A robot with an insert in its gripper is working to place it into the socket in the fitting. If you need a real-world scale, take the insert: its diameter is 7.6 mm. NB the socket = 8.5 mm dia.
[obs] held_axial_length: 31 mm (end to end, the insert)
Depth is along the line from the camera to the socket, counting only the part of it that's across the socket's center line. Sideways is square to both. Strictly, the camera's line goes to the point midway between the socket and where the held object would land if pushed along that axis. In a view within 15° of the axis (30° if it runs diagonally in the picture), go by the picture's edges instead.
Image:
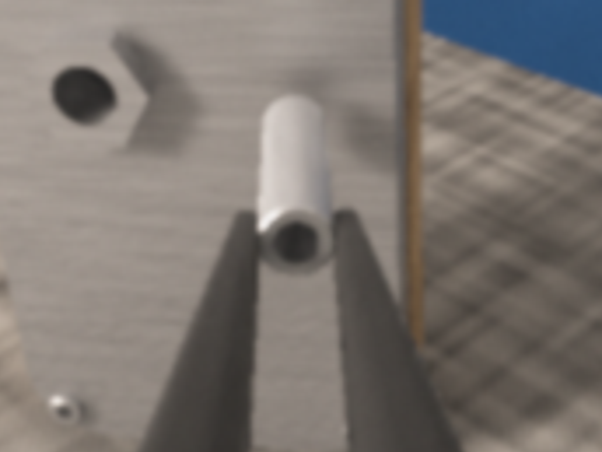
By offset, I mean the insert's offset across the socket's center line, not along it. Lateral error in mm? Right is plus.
24.6 mm
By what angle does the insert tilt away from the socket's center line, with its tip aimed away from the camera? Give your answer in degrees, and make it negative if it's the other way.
+12
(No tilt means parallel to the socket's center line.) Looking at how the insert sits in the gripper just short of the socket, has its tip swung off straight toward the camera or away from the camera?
Its tip has swung 12° away from the camera.
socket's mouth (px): [84, 96]
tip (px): [294, 124]
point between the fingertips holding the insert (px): [296, 235]
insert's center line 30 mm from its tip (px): [296, 236]
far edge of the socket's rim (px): [72, 121]
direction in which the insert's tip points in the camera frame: [-0.03, -0.36, 0.93]
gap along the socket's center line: 1.0 mm
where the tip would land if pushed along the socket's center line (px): [296, 120]
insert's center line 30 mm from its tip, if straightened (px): [243, 271]
